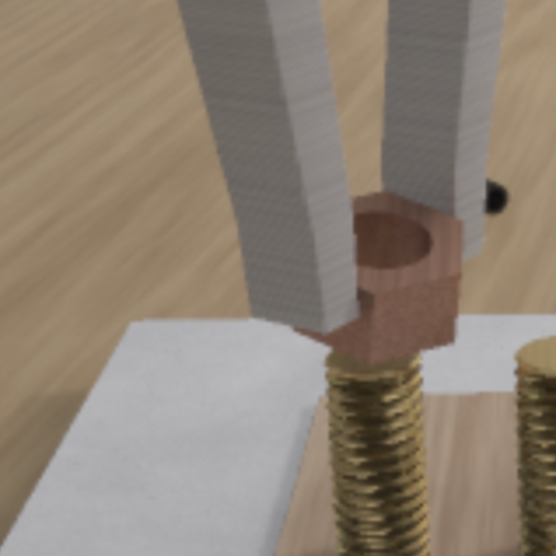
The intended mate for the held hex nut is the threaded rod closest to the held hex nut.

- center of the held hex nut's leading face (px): (376, 311)
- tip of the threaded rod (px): (372, 355)
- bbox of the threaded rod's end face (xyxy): [327, 338, 417, 372]
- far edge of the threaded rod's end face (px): (371, 338)
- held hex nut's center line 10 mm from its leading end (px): (379, 259)
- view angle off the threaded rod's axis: 68 deg
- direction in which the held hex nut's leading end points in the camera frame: [-0.06, 0.81, 0.58]
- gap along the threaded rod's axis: 6.2 mm
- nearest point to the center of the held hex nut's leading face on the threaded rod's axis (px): (370, 319)
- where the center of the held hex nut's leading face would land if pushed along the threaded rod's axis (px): (378, 347)
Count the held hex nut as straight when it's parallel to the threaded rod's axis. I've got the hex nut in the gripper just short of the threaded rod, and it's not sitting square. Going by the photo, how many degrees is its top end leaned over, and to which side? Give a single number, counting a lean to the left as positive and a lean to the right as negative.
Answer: -5°
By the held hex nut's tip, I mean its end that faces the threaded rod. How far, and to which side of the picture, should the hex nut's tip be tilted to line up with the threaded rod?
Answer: 5° to the right
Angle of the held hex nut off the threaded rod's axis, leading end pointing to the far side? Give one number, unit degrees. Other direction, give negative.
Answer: +15
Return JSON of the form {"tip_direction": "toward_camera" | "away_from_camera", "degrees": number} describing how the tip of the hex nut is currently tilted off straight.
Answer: {"tip_direction": "away_from_camera", "degrees": 15}
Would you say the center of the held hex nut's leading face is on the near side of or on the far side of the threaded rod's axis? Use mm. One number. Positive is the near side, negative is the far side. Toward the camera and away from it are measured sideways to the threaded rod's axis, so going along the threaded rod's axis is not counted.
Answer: -3.4
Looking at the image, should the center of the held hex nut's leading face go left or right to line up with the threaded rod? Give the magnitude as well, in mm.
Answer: left, 1.0 mm
